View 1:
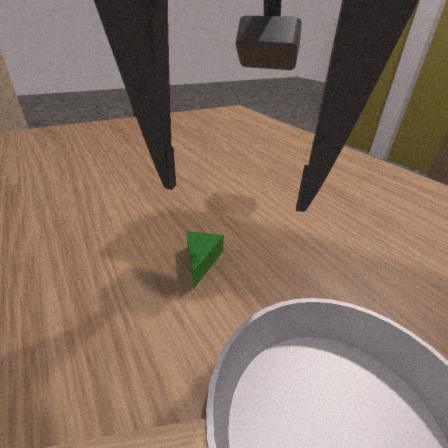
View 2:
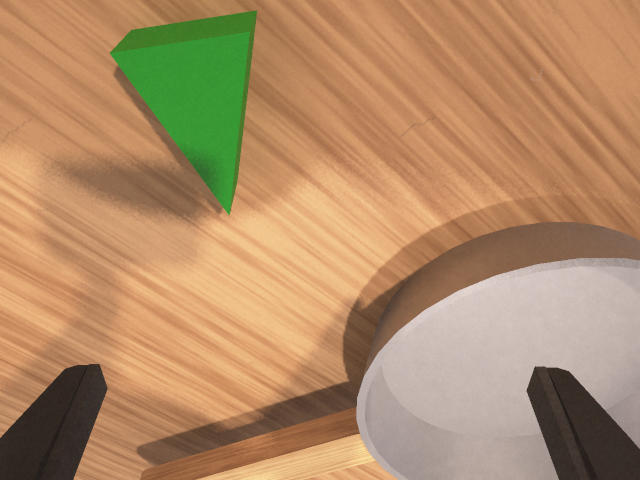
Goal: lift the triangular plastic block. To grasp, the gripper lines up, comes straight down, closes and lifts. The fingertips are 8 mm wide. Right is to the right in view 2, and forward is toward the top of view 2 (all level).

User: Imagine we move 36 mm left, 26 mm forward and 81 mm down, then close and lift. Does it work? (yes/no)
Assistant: yes

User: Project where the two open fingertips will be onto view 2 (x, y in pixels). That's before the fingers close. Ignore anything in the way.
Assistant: (48, 107) and (349, 109)
